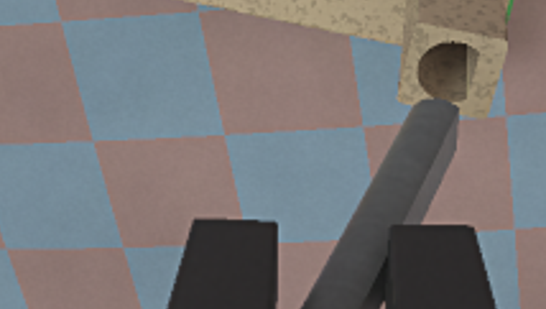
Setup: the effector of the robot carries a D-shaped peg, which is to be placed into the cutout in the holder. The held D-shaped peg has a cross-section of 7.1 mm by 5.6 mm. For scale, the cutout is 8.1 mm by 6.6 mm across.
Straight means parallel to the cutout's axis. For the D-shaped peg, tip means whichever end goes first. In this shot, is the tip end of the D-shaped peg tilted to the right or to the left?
It's tilted to the right.

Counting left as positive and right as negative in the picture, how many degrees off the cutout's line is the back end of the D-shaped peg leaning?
16°

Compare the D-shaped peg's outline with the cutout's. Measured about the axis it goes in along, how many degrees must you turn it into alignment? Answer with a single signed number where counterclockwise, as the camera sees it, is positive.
-9 degrees

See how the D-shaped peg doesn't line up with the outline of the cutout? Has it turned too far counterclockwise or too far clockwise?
counterclockwise

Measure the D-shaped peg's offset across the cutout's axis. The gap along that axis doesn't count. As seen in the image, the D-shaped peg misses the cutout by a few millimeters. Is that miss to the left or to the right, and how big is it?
To the left, 1.1 mm

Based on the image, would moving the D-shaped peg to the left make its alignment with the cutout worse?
Yes

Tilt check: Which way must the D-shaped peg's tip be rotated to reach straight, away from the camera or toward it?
The tip must be rotated 5° away from the camera.
